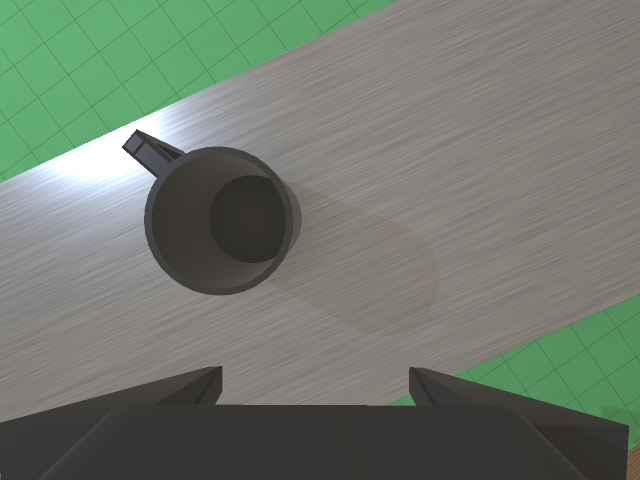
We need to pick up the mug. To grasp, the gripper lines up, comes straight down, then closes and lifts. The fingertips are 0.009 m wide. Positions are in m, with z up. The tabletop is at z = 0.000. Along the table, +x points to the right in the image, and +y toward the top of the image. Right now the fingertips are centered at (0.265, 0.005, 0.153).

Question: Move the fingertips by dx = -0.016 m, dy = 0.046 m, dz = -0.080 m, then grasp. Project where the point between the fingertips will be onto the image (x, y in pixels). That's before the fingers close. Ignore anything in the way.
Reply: (287, 236)

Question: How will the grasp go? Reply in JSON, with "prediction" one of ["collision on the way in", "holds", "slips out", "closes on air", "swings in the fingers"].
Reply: {"prediction": "holds"}

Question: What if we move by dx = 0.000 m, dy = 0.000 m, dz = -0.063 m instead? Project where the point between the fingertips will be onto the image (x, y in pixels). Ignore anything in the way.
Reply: (317, 328)

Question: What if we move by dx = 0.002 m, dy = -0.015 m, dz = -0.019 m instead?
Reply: (320, 396)
